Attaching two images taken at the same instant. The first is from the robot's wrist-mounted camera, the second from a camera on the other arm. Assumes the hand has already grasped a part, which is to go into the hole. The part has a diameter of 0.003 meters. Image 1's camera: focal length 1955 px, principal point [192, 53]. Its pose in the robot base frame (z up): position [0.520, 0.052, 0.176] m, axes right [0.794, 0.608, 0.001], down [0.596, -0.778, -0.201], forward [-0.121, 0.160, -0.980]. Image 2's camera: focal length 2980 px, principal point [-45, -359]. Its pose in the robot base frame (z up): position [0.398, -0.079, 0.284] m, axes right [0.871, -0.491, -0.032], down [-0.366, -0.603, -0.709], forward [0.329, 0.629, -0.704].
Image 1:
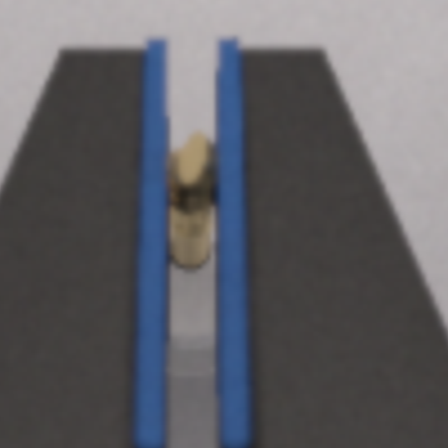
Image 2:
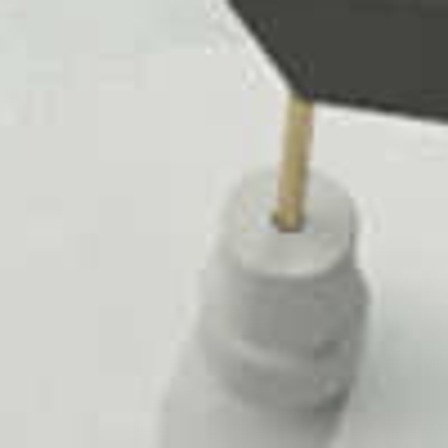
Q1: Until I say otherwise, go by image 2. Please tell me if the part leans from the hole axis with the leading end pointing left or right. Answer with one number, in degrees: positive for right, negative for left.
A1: -1
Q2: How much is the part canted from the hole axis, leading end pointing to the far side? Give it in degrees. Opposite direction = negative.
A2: 0
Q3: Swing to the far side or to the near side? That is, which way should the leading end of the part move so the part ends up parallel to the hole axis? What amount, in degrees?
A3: 0 degrees
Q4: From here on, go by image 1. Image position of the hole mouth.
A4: [189, 248]
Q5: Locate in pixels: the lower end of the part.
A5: [190, 248]
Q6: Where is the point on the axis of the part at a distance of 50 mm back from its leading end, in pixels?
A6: [192, 165]
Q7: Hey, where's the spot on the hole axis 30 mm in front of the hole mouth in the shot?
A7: [189, 201]
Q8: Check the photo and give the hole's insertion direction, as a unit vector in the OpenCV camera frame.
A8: [0.00, 0.20, 0.98]
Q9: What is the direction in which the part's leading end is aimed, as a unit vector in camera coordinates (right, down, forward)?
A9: [0.00, 0.19, 0.98]
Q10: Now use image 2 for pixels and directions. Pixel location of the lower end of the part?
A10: [289, 217]
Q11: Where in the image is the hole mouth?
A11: [289, 219]
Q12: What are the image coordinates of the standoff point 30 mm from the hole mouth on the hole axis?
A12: [303, 45]
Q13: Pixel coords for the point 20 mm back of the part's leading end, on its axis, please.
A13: [301, 105]
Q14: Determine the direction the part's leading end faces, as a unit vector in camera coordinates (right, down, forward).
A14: [0.02, 0.71, 0.71]
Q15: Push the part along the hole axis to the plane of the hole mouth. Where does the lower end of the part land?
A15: [289, 218]
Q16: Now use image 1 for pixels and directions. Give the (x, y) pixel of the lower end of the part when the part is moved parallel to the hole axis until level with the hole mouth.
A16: [190, 248]
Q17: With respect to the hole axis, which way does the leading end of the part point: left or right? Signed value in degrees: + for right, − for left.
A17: 0
